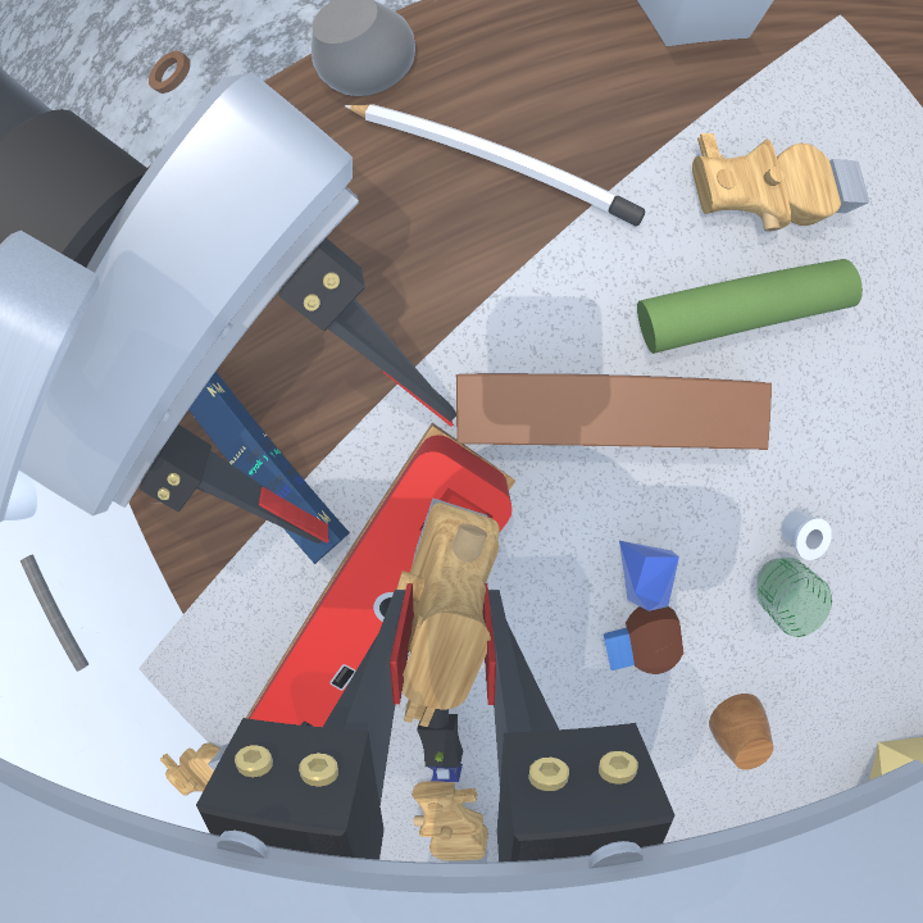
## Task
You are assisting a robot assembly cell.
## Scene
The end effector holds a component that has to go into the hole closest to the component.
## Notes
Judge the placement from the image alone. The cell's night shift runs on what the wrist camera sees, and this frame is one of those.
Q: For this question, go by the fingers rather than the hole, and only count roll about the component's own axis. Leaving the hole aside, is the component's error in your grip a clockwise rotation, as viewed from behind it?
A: Yes
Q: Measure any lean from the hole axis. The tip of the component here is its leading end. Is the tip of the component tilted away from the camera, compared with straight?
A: Yes
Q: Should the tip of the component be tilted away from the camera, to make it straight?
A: No
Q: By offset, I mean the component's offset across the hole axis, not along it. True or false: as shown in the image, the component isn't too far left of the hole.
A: False
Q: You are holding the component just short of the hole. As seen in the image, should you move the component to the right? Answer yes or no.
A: Yes
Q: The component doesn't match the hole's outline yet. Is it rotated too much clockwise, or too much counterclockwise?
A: It's rotated too much counterclockwise.
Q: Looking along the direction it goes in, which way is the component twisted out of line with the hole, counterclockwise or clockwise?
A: It's twisted 15° counterclockwise out of line.
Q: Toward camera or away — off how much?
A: 1 mm toward the camera.
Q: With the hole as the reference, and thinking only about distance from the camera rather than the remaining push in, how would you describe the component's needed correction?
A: Further from the camera
